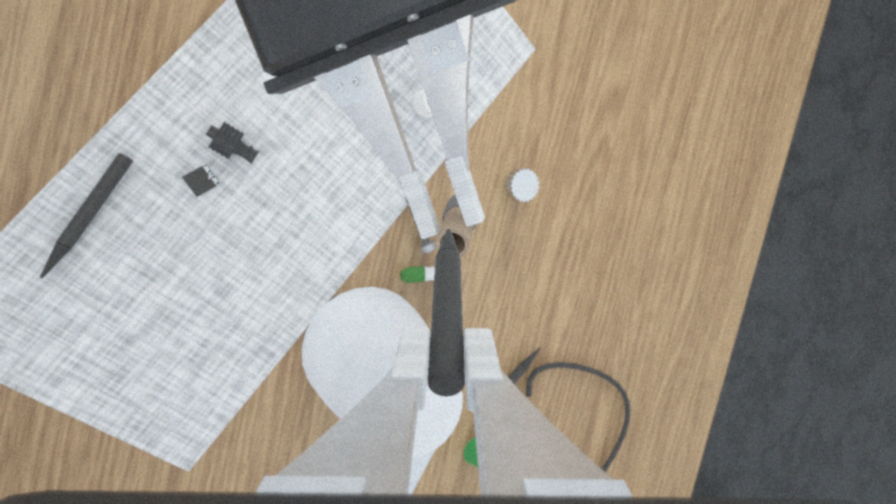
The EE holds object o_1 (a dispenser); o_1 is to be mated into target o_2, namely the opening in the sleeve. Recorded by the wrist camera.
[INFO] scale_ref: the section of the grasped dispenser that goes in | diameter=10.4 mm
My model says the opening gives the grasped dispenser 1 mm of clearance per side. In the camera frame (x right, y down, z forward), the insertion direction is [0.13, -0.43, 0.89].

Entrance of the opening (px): [452, 244]
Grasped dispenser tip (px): [448, 230]
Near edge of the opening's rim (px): [455, 233]
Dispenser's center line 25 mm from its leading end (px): [448, 255]
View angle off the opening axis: 26 degrees
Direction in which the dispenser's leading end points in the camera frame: [0.00, -0.45, 0.89]
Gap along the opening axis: 3.0 mm
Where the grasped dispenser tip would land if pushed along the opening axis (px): [449, 228]
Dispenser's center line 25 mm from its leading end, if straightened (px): [440, 254]
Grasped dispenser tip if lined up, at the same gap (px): [451, 246]
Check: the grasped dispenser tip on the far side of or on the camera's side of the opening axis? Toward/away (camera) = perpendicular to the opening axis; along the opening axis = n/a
Camera's side
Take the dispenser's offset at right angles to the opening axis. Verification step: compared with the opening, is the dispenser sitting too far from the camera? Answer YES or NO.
NO
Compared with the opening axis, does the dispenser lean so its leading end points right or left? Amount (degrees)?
7 degrees left
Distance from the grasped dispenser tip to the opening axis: 8.4 mm
